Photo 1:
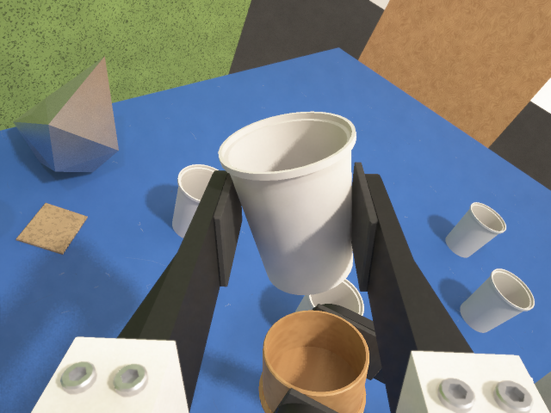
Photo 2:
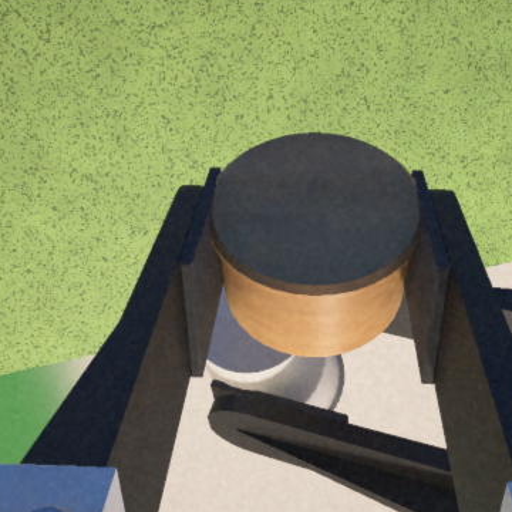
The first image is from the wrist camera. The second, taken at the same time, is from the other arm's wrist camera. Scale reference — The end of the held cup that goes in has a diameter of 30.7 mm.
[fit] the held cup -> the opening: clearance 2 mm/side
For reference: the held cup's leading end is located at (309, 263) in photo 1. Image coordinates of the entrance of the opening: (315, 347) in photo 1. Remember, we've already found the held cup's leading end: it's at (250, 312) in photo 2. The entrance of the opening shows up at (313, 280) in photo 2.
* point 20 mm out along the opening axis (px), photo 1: (319, 305)
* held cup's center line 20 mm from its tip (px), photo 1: (300, 217)
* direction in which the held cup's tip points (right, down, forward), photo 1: [0.18, 0.82, 0.54]
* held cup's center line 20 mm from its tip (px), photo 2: (263, 342)
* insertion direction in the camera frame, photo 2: [-0.02, -0.64, -0.77]
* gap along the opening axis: 24 mm
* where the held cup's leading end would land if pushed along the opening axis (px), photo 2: (244, 250)
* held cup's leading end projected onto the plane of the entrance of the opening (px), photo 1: (305, 312)
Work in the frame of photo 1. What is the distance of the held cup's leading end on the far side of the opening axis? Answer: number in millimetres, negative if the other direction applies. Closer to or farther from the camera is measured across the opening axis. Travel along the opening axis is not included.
16
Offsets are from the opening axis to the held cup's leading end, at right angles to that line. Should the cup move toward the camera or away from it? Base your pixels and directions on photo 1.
toward
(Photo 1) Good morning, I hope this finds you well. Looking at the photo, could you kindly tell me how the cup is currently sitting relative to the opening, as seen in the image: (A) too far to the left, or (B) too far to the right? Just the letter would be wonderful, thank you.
A
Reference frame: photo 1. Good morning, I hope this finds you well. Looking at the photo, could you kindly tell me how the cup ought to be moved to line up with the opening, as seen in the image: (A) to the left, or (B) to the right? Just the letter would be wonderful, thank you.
B
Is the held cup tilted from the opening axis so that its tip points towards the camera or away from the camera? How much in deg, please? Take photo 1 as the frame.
4 degrees away
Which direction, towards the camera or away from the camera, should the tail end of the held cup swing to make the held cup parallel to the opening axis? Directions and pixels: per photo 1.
away
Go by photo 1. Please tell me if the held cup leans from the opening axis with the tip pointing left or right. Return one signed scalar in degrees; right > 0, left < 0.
11
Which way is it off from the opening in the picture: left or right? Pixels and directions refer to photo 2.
Left
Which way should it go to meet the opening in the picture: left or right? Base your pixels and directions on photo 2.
Right
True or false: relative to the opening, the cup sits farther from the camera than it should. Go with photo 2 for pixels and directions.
True
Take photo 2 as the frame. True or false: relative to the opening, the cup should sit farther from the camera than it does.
False
